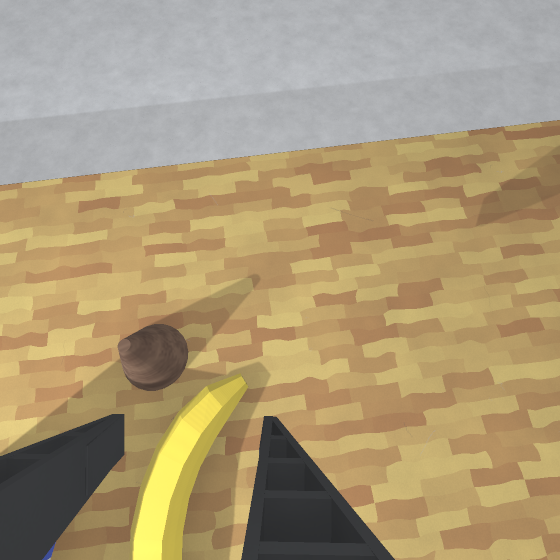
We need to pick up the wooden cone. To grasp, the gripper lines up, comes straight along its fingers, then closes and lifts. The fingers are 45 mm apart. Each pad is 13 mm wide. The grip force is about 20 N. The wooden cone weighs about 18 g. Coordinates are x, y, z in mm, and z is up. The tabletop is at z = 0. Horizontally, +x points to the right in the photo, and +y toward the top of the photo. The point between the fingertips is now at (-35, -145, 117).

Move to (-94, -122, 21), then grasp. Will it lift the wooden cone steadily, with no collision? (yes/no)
no
